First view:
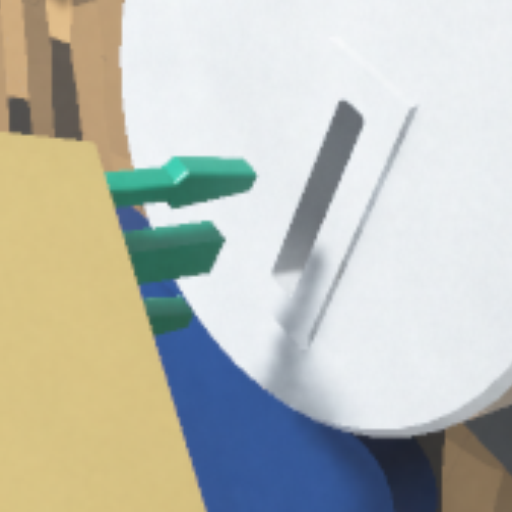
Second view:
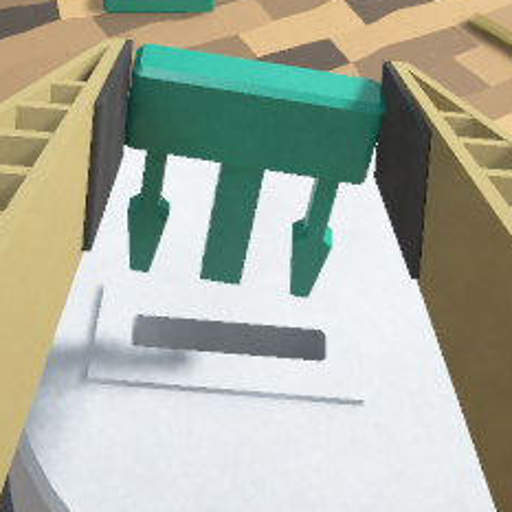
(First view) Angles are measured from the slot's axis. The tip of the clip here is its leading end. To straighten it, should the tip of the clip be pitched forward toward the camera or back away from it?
The tip should be pitched forward toward the camera.

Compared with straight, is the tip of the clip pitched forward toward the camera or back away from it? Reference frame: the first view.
The tip is pitched back away from the camera.

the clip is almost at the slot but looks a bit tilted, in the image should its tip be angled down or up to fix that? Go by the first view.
its tip should be angled up.

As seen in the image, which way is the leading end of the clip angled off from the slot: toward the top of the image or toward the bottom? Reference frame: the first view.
bottom

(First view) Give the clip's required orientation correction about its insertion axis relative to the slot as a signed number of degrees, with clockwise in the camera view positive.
-2°

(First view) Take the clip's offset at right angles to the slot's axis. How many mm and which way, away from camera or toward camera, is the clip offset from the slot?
1 mm away from the camera.

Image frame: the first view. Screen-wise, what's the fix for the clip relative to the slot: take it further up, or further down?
Take it further up on the screen.
